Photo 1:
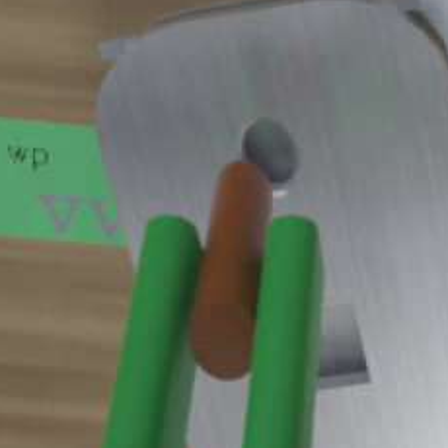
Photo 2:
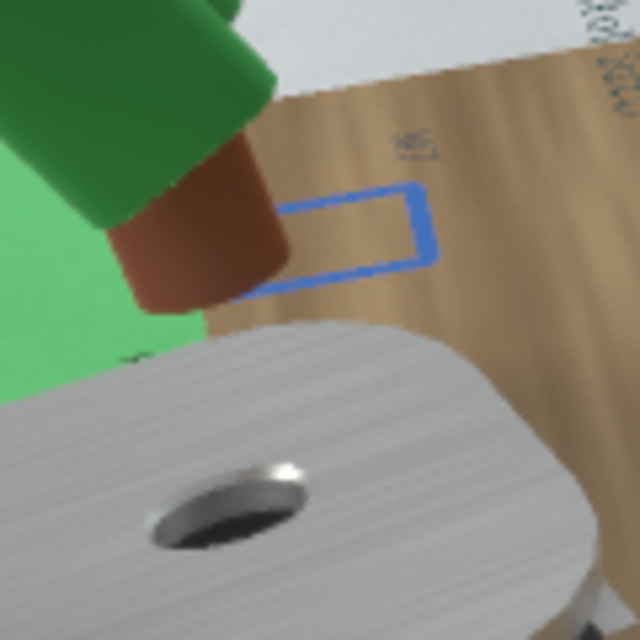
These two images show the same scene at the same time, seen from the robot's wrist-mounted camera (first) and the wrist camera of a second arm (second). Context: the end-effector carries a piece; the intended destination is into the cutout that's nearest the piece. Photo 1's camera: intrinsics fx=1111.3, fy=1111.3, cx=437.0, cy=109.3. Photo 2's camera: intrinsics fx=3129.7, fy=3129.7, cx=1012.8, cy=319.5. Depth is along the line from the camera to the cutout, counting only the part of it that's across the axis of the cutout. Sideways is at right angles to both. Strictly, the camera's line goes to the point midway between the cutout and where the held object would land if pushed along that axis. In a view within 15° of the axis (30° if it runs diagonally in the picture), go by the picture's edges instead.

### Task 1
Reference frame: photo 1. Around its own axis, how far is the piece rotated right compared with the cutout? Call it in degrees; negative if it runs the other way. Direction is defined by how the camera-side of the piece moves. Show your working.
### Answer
Across its tip, its midline runs from (214, 197) to (272, 195)
Matched to the cutout, that would run from (215, 201) to (272, 191)
So it's rolled about 10° right
So: 10
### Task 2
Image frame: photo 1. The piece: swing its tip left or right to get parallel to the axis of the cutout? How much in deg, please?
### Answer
7° right
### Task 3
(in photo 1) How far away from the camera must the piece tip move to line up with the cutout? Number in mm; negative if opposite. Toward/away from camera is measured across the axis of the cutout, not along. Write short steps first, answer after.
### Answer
Photo 1: tip at (243, 196), cutout at (268, 157)
Photo 2: tip at (214, 275), cutout at (229, 507)
Let g be the gap along the axis, d the offset away from photo 1's camera, and s the offset to the right in photo 1
s ≈ -1.5 mm
In photo 1 it looks 6.4 mm out along the axis: 0.42 g + 0.91 d + 0.01 s = 6.4
In photo 2 it looks 17.4 mm out along the axis: 0.85 g + 0.18 d - 0.5 s = 17.4
Solving: g = 20.1 mm, d = -2.2 mm
So: 2.2
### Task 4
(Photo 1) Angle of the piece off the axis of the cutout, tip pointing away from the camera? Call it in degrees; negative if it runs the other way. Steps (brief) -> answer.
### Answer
Tip at (243, 196)
30 mm back along its center line: (225, 337)
If it were straight, that would be at (201, 306)
The difference has a component of 24.6 px away from the camera
At about 7.27 px/mm, that's 24.6 / 7.27 = 3.4 mm
Its rear end leans asin(3.4 / 30) = 7° that way, so its tip points toward the camera
So: -7
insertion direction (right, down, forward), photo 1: [0.00, -0.36, 0.93]
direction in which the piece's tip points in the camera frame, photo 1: [-0.08, -0.49, 0.87]
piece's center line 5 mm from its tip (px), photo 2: (192, 223)
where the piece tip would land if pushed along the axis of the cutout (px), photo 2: (262, 495)
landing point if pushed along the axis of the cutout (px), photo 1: (264, 142)
